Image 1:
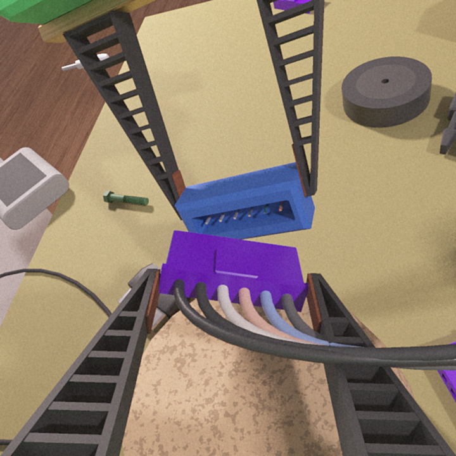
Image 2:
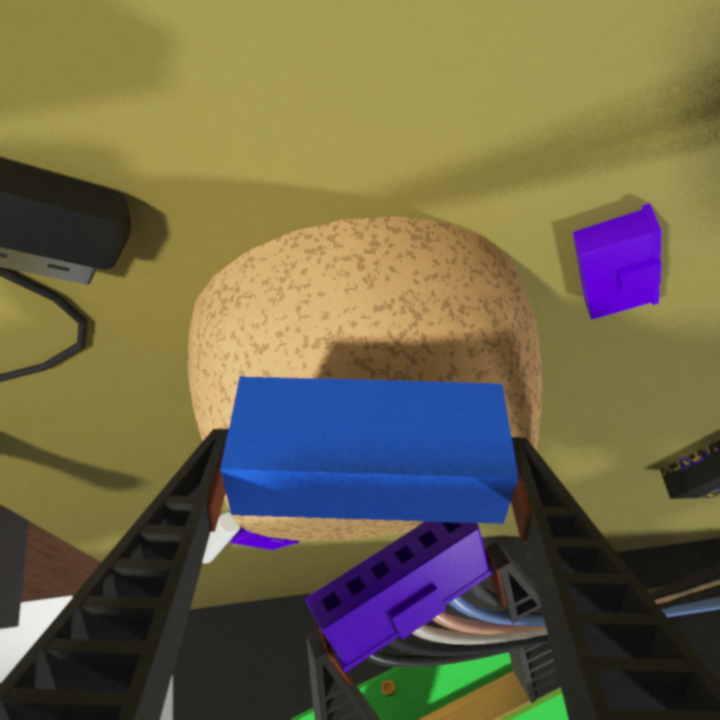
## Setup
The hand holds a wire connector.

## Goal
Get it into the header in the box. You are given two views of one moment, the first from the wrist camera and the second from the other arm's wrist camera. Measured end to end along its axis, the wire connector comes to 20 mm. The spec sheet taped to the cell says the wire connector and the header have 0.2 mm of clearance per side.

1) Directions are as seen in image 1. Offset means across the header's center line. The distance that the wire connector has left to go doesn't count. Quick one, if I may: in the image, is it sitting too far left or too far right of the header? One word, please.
right
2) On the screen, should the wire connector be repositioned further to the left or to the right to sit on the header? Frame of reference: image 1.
It should be repositioned further to the left.
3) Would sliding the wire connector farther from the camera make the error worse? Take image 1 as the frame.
No
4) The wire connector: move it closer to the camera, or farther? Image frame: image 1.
Farther
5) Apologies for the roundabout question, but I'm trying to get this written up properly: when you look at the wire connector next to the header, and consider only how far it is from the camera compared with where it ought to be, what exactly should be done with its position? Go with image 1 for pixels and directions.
Move it farther from the camera
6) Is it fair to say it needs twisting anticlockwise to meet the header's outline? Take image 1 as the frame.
Yes
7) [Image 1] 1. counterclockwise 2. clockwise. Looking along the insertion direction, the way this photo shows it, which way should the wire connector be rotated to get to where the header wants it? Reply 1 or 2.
1
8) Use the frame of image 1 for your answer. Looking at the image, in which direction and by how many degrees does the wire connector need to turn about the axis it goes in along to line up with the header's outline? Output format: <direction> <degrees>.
counterclockwise 30.1
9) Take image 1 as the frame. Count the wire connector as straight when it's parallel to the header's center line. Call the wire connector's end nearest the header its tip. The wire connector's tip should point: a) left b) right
b
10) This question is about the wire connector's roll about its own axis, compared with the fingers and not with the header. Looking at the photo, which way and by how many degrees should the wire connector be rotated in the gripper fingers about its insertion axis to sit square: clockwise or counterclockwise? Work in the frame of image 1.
counterclockwise, 7.8°
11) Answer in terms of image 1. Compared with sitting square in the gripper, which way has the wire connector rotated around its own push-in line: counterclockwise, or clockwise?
It has rotated clockwise, by 7.8 degrees.
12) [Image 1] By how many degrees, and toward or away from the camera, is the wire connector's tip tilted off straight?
10.0 degrees, away from the camera.
